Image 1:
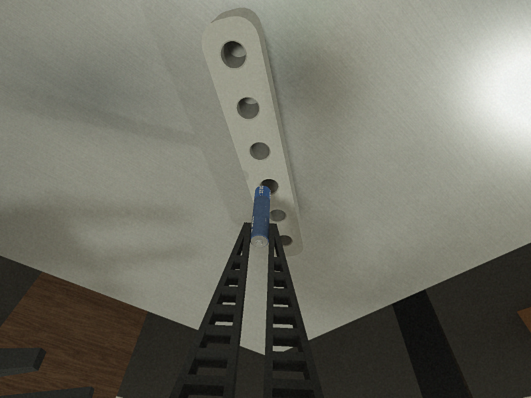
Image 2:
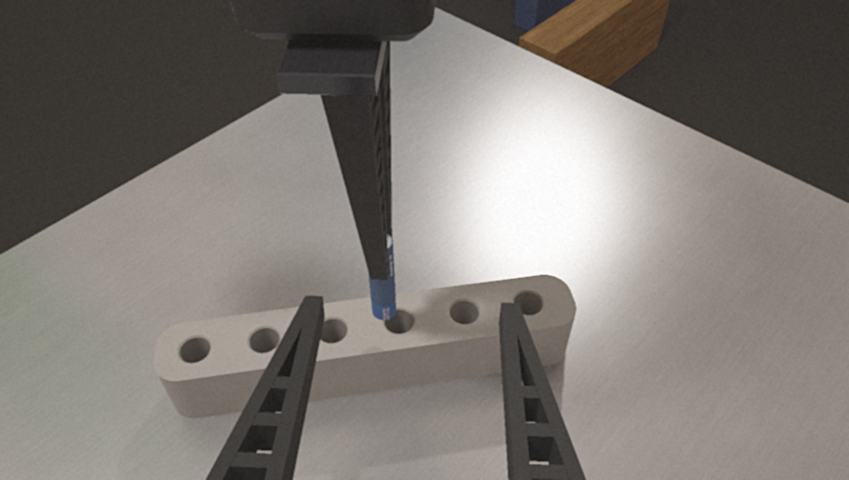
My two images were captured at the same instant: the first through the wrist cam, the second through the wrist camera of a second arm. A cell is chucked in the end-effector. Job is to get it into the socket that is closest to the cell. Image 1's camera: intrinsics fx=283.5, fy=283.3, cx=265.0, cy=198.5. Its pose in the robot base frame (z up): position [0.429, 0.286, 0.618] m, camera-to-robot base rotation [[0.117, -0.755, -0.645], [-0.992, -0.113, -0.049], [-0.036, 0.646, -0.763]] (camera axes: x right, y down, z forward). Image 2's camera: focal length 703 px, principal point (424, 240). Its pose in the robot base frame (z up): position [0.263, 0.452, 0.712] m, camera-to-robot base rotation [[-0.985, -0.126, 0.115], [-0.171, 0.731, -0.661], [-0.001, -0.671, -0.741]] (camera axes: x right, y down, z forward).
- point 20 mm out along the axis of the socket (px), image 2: (397, 292)
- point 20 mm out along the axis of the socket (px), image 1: (268, 205)
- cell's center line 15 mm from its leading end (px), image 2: (382, 288)
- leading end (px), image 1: (262, 191)
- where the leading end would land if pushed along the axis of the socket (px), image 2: (385, 327)
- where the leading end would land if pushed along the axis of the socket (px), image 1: (263, 180)

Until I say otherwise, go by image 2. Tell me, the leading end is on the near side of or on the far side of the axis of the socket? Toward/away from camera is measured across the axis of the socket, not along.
near side

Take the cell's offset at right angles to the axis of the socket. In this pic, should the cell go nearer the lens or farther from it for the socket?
Farther
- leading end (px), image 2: (384, 310)
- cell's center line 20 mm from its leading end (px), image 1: (261, 211)
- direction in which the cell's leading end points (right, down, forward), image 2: [0.00, 0.67, 0.74]
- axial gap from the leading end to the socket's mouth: 1.2 cm
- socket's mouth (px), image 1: (269, 187)
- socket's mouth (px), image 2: (399, 320)
